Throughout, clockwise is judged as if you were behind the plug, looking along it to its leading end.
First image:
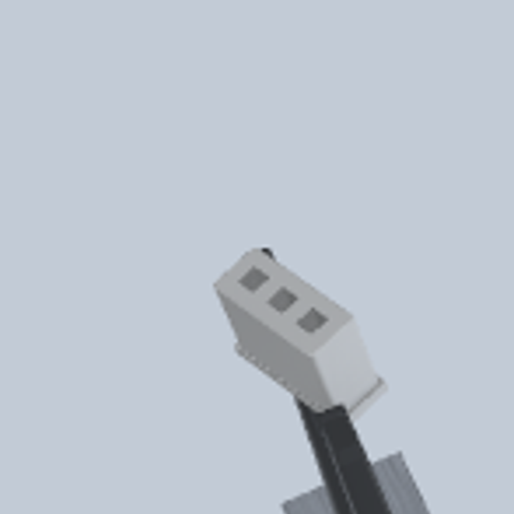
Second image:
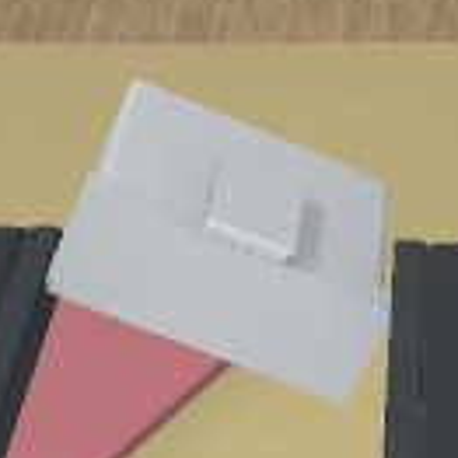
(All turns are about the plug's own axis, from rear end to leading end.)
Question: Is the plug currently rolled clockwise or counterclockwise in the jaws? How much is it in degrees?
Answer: clockwise, 23.6 deg
